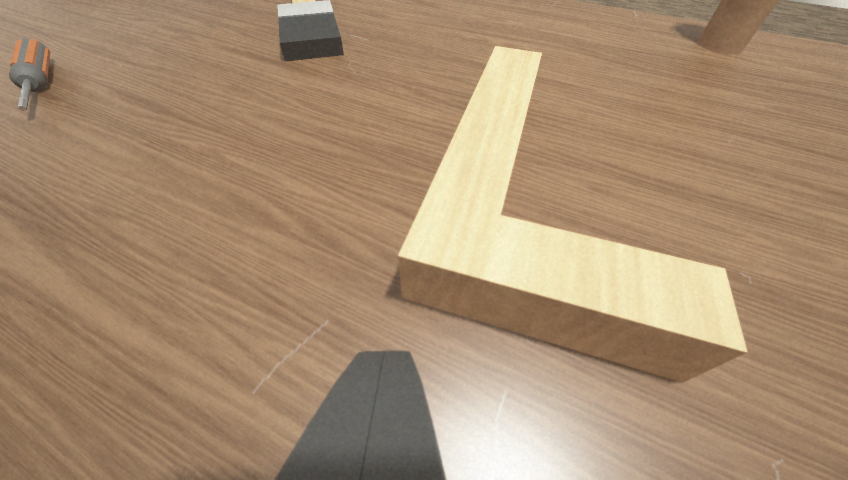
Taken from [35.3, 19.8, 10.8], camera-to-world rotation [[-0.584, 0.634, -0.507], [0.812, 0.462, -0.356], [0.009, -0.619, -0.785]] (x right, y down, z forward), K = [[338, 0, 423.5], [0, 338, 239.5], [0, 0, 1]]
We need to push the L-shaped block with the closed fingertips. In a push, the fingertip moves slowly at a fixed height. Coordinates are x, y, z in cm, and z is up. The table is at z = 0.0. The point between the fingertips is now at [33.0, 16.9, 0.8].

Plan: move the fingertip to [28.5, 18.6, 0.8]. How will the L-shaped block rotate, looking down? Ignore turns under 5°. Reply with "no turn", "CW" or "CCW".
CCW

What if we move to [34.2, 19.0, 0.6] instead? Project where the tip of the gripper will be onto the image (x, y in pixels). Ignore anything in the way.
[419, 442]

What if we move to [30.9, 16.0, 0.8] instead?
[405, 287]

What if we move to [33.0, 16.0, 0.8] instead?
[363, 339]
